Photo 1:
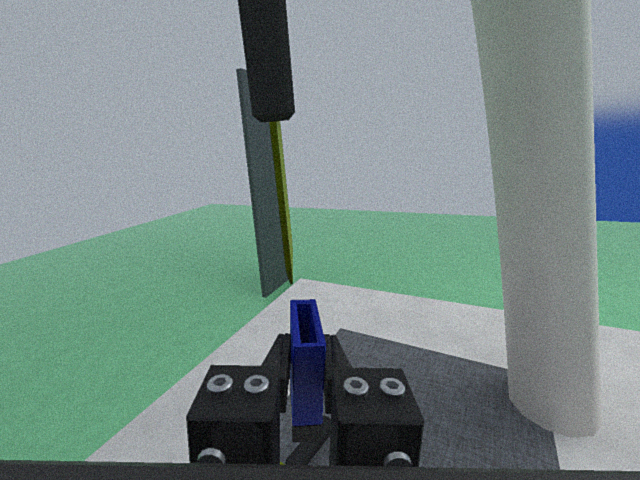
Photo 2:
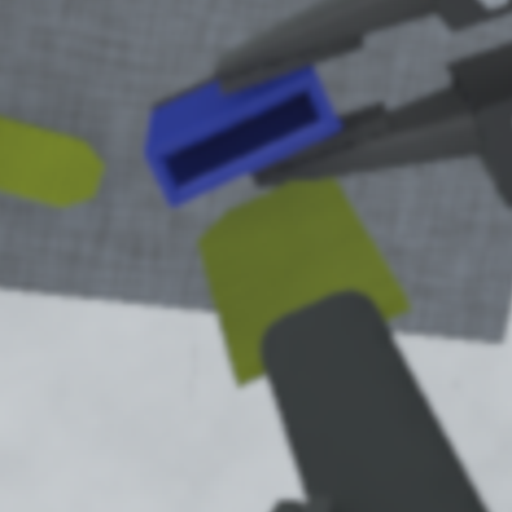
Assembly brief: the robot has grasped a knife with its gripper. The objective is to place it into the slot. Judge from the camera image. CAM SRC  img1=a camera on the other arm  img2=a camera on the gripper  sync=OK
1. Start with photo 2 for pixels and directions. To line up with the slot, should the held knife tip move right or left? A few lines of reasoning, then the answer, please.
Leading end at (261, 197), slot at (243, 140)
Gap along the axis ≈ 17.1 mm
Pushed straight in, it lands at (256, 170)
Its miss has a component of 12.9 px right
Scale that way ≈ 6.28 px/mm
Offset = 12.9 / 6.28 = 2.1 mm
Final answer: left
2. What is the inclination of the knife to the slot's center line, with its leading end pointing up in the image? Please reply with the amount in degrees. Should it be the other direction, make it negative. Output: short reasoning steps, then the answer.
Leading end at (261, 197)
50 mm back along its center line: (321, 337)
If it were straight, that would be at (281, 308)
The difference has a component of 32.4 px down in the image
At about 8.44 px/mm, that's 32.4 / 8.44 = 3.8 mm
Its back end leans asin(3.8 / 50) = 4° that way, so its leading end points up in the image
Final answer: 4
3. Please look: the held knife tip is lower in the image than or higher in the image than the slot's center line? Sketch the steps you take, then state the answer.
Leading end at (261, 197), slot at (243, 140)
Gap along the axis ≈ 17.1 mm
Pushed straight in, it lands at (256, 170)
Its miss has a component of 30.7 px down in the image
Scale that way ≈ 6.14 px/mm
Offset = 30.7 / 6.14 = 5.0 mm
Final answer: lower
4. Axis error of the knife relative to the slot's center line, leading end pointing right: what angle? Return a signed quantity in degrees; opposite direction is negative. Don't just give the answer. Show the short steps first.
Leading end at (261, 197)
50 mm back along its center line: (321, 337)
If it were straight, that would be at (281, 308)
The difference has a component of 40.0 px right
At about 8.72 px/mm, that's 40.0 / 8.72 = 4.6 mm
Its back end leans asin(4.6 / 50) = 5° that way, so its leading end points left
Final answer: -5
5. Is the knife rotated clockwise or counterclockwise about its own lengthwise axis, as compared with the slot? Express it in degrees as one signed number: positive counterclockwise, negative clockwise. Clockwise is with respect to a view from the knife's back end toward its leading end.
-3
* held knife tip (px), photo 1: (291, 276)
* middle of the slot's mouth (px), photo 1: (306, 319)
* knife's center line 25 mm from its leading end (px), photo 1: (284, 207)
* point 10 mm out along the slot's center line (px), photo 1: (306, 295)
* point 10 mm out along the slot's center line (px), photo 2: (245, 154)
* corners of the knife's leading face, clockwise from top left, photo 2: (227, 208), (293, 180), (295, 186), (230, 214)
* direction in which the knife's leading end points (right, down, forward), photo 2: [-0.26, -0.20, 0.94]
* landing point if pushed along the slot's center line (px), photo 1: (291, 320)
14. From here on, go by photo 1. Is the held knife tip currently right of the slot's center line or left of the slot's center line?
left
